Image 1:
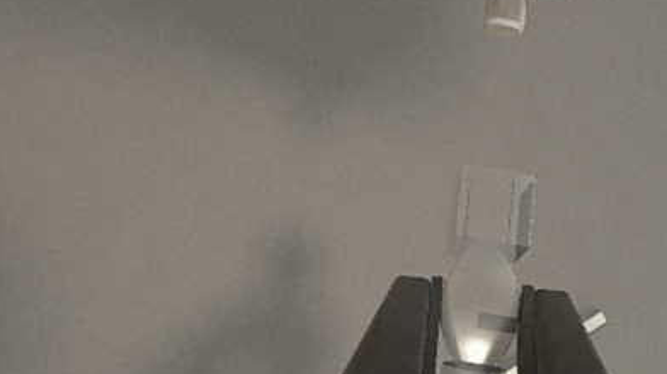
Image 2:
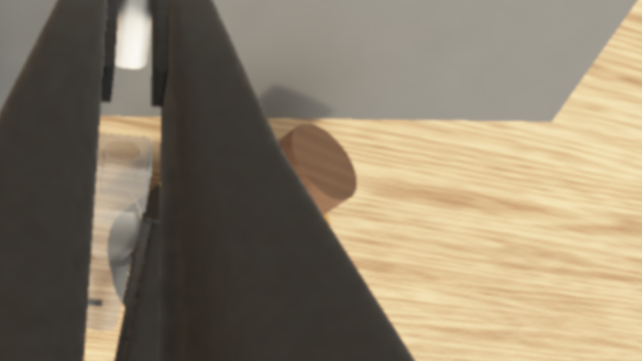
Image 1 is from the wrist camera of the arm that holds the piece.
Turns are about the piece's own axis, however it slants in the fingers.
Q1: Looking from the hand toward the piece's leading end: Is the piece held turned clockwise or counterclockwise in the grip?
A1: clockwise
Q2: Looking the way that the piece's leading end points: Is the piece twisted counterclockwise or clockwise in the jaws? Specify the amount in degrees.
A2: clockwise, 10°
